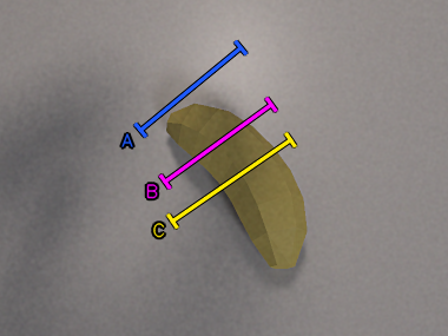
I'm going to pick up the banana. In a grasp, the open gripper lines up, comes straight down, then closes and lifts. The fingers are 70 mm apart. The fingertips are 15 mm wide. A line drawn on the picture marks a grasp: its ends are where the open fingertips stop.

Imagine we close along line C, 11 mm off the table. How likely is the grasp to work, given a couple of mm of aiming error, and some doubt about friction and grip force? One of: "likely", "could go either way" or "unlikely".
likely
